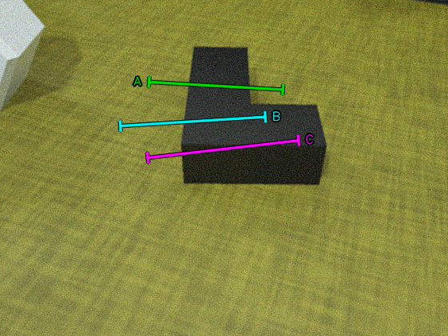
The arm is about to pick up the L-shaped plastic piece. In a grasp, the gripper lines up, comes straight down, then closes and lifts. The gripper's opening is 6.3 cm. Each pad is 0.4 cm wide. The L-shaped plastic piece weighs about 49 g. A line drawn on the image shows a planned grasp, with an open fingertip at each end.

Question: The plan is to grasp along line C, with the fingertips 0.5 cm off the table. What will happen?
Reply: A finger hits the L-shaped plastic piece on the way in.
